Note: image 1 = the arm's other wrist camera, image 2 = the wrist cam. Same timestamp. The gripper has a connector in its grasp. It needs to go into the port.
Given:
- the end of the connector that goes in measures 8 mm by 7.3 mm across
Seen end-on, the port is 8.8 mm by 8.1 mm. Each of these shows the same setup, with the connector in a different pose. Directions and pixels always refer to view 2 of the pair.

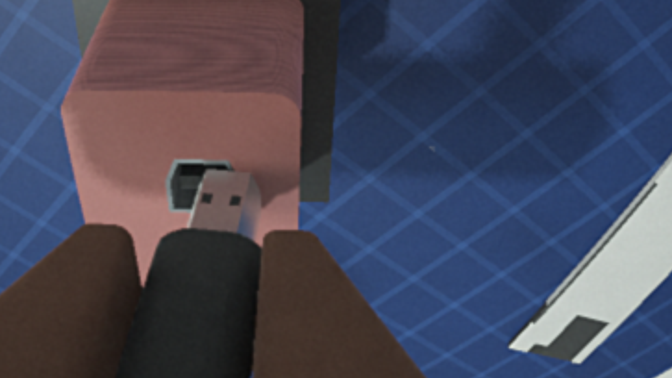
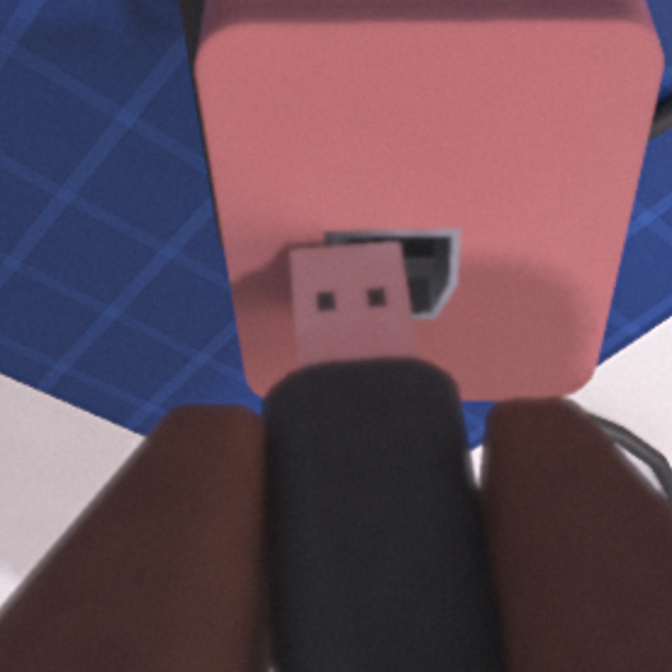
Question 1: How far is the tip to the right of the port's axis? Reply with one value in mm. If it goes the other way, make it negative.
-3.5

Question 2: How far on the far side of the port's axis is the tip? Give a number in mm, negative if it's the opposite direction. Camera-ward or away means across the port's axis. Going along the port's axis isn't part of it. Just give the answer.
-0.2

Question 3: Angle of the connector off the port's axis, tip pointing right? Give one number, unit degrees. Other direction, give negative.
-4.8

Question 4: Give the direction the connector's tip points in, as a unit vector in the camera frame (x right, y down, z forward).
[-0.12, -0.78, 0.61]

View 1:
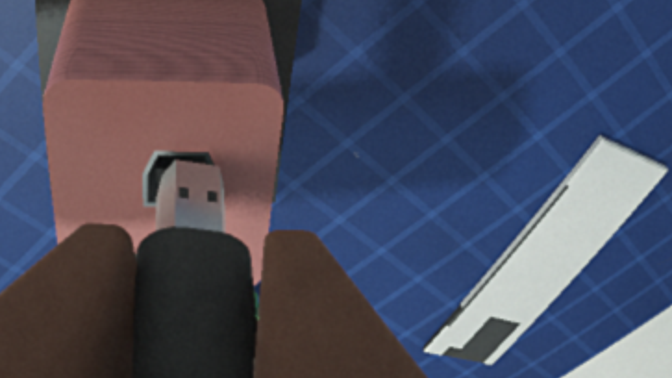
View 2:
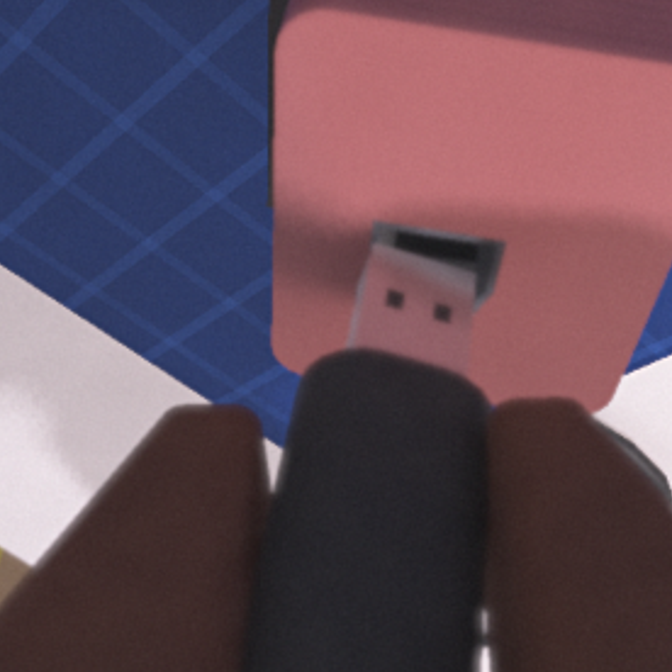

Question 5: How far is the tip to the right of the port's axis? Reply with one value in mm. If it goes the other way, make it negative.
-1.4

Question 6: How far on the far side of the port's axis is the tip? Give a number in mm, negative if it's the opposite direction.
0.7

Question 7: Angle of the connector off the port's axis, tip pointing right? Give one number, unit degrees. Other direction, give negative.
-0.3

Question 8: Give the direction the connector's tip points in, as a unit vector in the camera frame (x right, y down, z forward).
[0.10, -0.72, 0.68]
